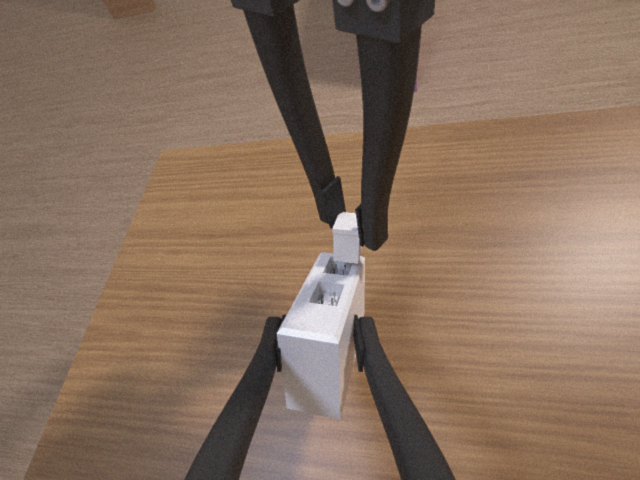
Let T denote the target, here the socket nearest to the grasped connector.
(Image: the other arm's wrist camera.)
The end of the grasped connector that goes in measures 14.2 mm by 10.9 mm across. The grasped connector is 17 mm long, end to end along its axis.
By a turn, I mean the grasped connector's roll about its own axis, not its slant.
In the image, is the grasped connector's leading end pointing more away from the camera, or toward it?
away
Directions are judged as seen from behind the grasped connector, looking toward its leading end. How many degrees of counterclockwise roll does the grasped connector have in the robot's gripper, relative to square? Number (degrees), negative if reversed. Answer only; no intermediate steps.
29
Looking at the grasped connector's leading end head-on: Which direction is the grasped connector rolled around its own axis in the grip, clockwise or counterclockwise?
clockwise
